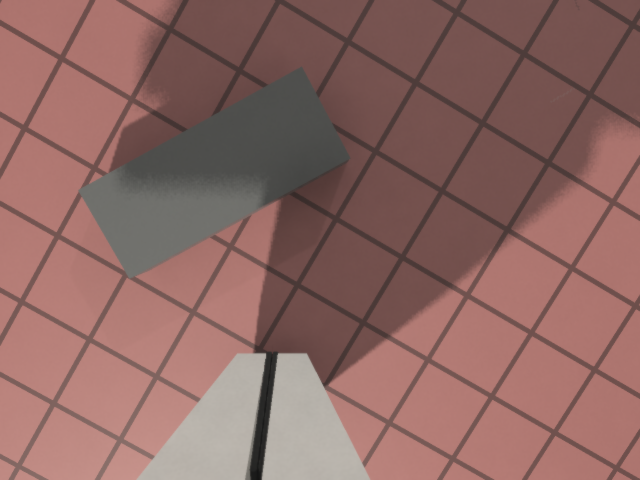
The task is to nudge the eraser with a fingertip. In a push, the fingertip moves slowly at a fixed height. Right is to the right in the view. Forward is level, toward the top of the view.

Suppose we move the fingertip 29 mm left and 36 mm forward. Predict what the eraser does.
It slides, and turns clockwise by about 25° (seen from above).

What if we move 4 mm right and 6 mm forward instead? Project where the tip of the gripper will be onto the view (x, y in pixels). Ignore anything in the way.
(289, 355)
